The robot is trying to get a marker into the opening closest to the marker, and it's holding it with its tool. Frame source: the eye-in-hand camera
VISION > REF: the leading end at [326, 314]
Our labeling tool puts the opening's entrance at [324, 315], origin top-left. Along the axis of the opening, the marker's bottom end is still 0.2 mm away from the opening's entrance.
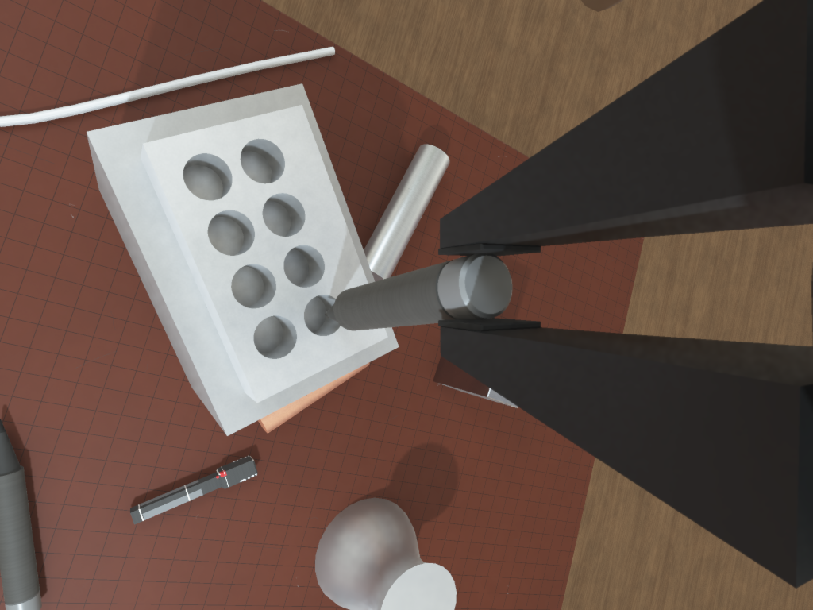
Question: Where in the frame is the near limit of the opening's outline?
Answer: [304, 313]
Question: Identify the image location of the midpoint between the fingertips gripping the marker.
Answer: [466, 287]
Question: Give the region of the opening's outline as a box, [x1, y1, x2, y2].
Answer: [303, 294, 343, 336]
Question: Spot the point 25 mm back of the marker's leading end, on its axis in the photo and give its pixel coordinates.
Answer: [349, 310]
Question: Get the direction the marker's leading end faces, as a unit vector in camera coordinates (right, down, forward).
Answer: [-0.48, 0.08, 0.87]
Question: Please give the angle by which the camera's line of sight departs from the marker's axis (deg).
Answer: 20
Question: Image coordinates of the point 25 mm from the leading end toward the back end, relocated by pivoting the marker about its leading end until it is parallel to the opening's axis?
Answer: [349, 317]
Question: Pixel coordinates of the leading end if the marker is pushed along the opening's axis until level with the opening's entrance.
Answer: [326, 314]
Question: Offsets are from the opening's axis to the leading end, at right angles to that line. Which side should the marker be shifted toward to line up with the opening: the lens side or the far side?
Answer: the lens side
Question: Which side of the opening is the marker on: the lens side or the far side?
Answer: the far side
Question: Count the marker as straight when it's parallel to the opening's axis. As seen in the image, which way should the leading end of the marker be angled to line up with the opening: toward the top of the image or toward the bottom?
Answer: top
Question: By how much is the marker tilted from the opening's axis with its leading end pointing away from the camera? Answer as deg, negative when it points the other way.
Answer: 1
